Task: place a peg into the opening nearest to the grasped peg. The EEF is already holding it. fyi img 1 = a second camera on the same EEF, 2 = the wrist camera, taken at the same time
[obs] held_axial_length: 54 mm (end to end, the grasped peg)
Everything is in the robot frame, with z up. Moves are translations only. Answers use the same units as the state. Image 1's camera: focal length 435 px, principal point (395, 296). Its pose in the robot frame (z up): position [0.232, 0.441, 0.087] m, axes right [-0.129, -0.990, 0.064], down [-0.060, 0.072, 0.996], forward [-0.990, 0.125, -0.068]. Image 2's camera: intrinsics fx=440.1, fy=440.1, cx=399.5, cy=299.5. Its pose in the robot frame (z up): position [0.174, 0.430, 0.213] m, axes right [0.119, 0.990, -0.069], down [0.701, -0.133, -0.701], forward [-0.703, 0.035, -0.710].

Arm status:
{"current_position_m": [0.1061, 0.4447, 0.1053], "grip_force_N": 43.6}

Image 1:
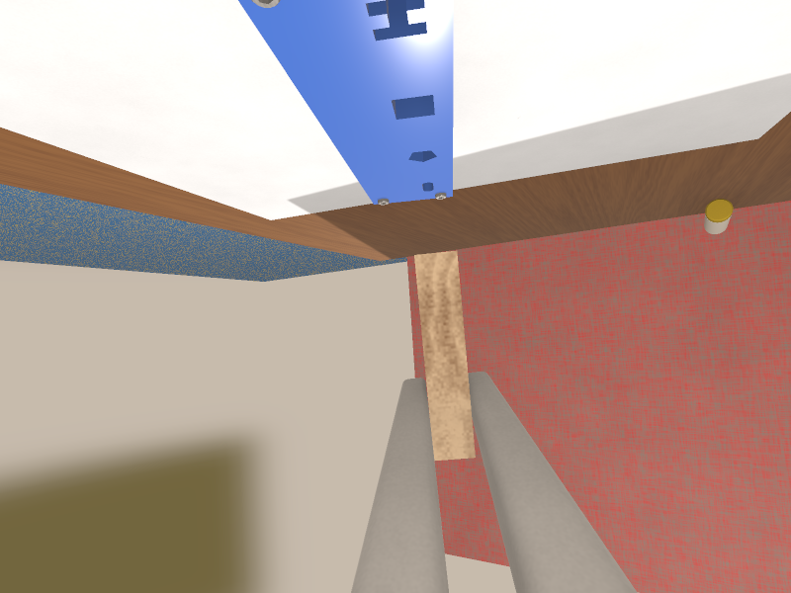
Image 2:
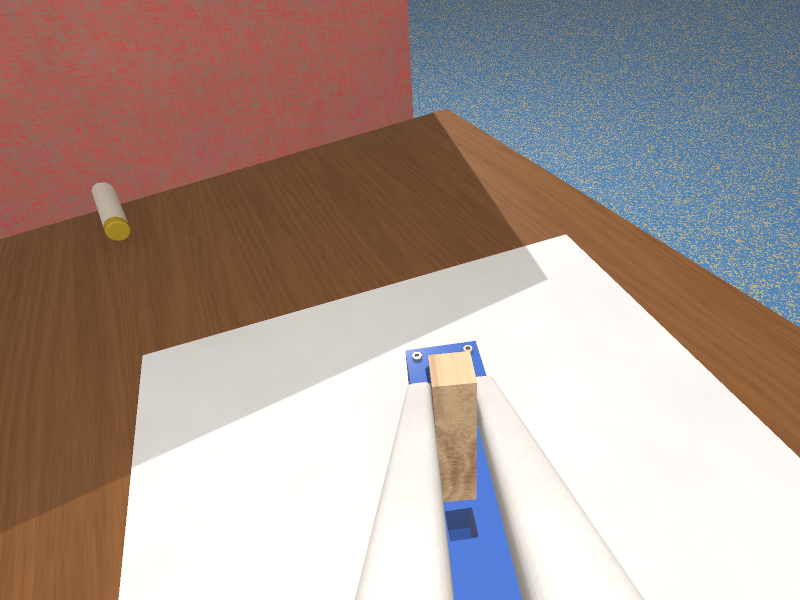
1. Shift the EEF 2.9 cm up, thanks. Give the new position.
[0.1061, 0.4447, 0.1343]
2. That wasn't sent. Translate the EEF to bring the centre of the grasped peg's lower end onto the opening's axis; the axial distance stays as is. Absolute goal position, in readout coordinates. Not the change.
[0.1056, 0.4475, 0.1053]
